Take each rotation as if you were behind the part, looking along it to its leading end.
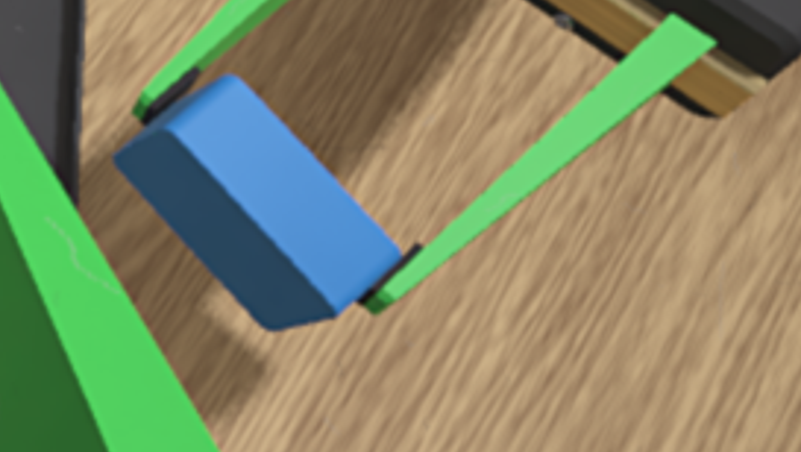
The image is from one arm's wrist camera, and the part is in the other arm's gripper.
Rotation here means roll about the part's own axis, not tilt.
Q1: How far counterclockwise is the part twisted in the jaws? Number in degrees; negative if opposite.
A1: 16

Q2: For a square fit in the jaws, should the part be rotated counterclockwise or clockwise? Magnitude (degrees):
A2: clockwise, 16°
